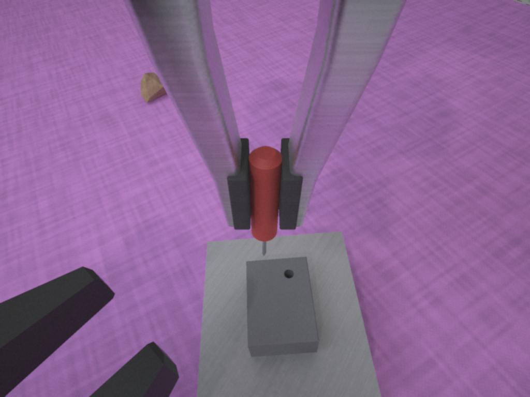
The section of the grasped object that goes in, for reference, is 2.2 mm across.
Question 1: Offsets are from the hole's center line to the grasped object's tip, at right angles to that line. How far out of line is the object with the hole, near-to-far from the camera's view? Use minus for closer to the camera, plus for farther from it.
+6.9 mm
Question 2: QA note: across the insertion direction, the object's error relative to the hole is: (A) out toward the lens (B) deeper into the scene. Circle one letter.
B
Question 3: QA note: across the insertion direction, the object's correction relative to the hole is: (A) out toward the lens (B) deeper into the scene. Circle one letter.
A
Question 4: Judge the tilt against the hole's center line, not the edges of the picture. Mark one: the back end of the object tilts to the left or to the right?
right
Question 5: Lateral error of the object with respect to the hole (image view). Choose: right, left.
Left
